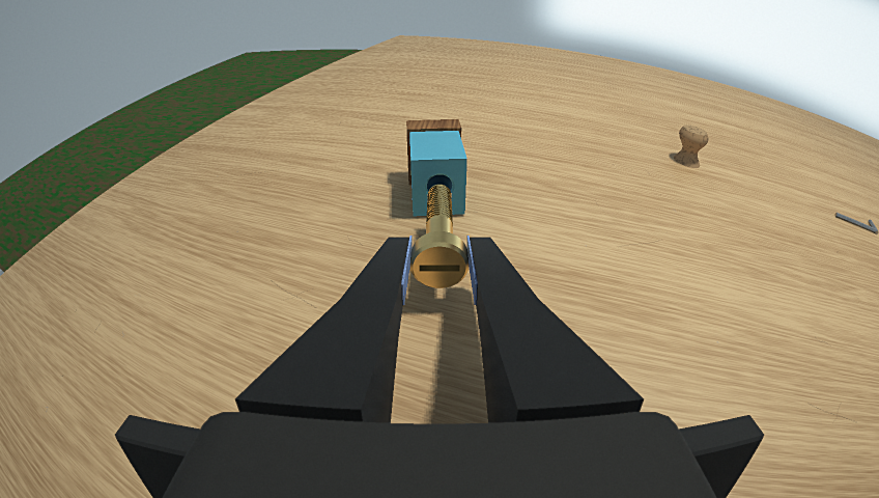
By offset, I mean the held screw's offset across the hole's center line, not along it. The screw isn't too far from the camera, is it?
No, it isn't.

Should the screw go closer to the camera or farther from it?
Farther

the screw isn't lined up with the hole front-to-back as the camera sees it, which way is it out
forward, toward the camera

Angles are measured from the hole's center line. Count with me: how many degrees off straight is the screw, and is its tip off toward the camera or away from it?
2 degrees, away from the camera.

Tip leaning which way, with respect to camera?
Away from the camera.

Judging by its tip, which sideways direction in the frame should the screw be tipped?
Left

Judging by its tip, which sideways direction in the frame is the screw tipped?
Right
